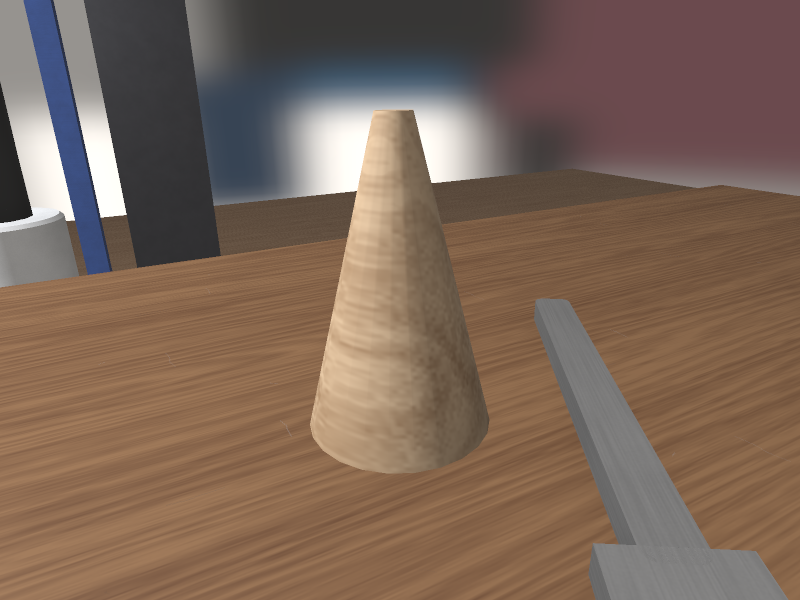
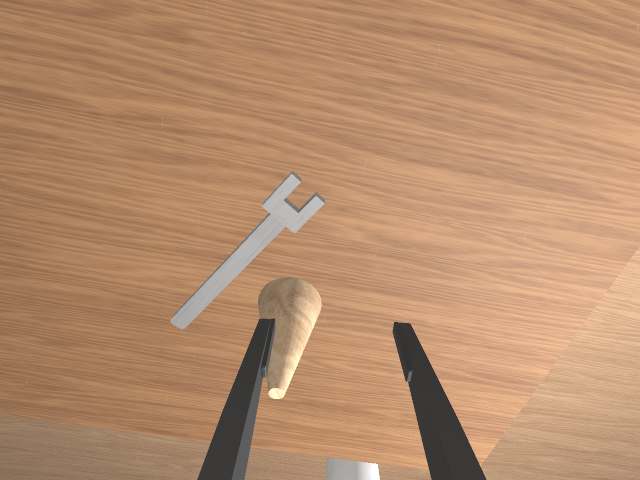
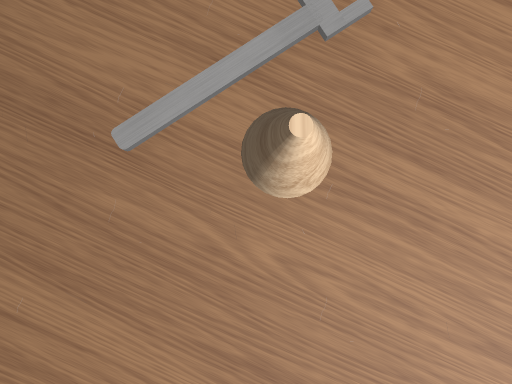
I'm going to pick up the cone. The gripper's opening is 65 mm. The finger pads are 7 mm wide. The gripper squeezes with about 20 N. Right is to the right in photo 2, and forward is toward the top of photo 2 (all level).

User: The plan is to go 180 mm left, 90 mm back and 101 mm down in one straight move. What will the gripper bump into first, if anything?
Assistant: Nothing
